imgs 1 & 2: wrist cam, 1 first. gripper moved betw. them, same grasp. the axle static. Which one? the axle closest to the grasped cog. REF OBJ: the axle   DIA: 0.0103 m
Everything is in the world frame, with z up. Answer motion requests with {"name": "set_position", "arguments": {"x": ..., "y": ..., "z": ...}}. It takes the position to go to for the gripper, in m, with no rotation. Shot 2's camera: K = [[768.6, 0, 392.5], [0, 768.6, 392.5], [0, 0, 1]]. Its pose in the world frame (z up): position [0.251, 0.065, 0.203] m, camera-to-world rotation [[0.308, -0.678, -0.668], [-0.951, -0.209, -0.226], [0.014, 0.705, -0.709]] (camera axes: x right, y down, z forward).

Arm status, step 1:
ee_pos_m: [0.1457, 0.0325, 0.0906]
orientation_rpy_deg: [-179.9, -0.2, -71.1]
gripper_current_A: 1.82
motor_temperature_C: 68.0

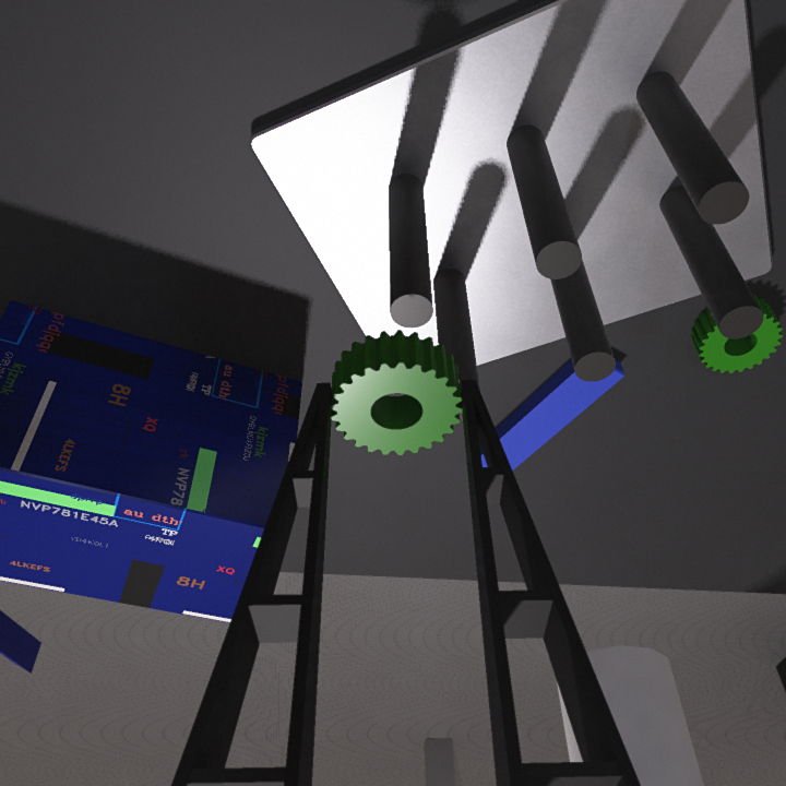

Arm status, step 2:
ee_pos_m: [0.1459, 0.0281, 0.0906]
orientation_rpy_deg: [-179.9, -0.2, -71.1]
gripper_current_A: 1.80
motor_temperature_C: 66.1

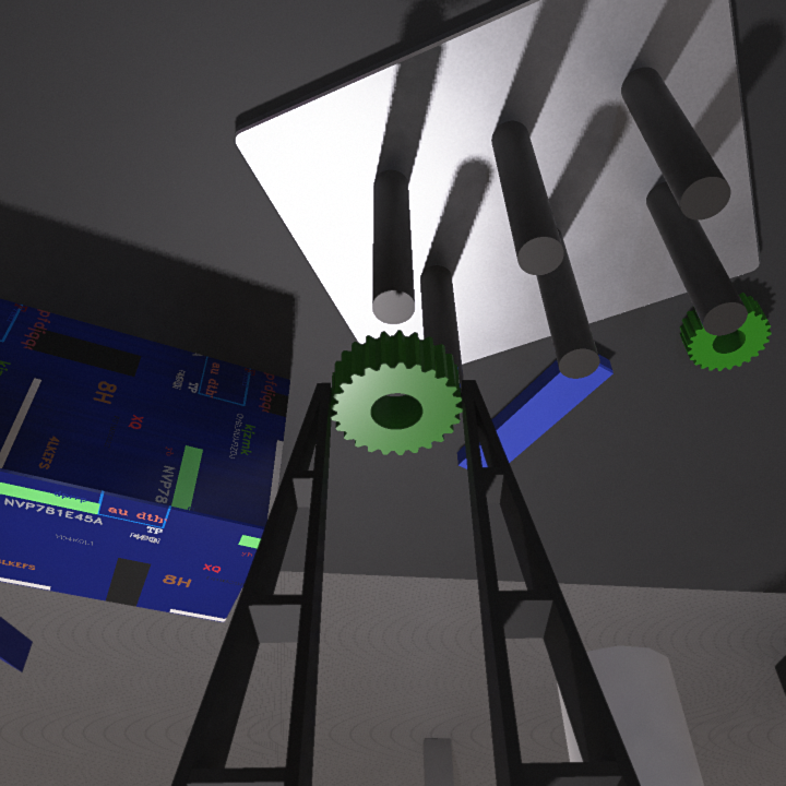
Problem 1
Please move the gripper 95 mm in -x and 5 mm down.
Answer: {"name": "set_position", "arguments": {"x": 0.0509, "y": 0.0281, "z": 0.0856}}
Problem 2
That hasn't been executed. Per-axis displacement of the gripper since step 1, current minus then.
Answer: [0.0002, -0.0044, 0.0000]
